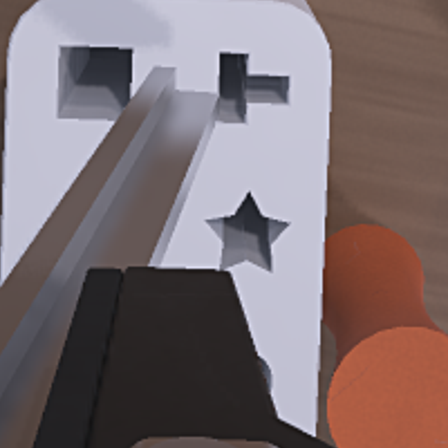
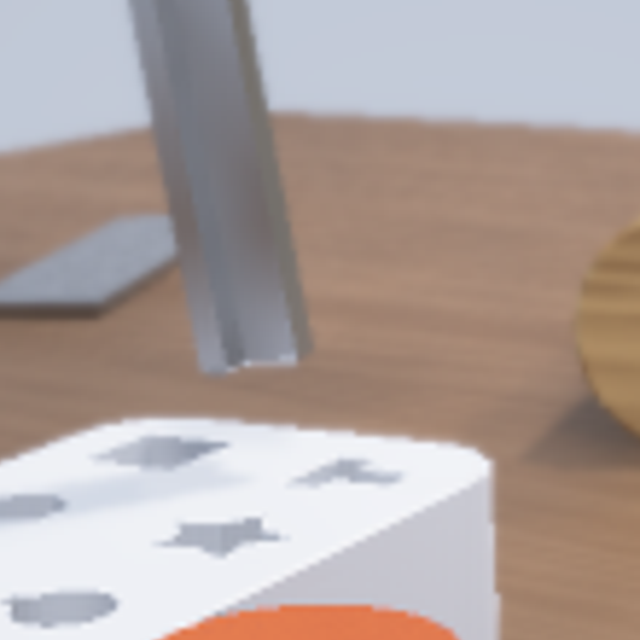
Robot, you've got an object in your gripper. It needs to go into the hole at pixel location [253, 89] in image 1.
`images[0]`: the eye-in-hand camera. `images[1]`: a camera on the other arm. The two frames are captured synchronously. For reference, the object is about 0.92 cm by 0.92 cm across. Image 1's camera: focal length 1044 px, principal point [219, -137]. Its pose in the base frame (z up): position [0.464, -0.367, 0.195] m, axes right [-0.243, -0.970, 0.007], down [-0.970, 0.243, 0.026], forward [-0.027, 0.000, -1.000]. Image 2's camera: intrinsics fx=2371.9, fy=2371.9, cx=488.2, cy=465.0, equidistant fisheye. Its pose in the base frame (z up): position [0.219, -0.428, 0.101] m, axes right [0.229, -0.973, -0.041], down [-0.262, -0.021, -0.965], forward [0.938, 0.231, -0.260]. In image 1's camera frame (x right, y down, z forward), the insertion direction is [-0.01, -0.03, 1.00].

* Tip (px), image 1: [186, 100]
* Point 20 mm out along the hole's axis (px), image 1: [259, 127]
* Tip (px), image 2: [267, 361]
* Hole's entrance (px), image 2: [353, 474]
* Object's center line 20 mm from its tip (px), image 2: [228, 158]
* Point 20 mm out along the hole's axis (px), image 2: [342, 266]
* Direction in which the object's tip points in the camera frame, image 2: [0.17, 0.96, 0.24]
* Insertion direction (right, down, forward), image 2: [0.04, 0.96, 0.26]
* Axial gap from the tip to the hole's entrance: 10.1 mm
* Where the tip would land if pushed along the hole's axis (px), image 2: [274, 463]
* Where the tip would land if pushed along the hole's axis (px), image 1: [188, 83]

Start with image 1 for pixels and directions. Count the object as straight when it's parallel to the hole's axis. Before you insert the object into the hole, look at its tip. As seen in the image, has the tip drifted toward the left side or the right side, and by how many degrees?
The right side, 7 degrees

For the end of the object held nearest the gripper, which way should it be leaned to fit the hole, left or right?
right

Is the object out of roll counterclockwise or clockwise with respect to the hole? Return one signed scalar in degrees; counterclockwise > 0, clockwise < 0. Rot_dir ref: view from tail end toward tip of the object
0

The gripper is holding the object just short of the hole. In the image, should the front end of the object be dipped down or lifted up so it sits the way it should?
down

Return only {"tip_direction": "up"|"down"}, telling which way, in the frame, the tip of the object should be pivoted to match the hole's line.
{"tip_direction": "down"}

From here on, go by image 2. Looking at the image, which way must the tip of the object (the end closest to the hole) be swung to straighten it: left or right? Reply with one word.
left

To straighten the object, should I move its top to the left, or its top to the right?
Top to the right
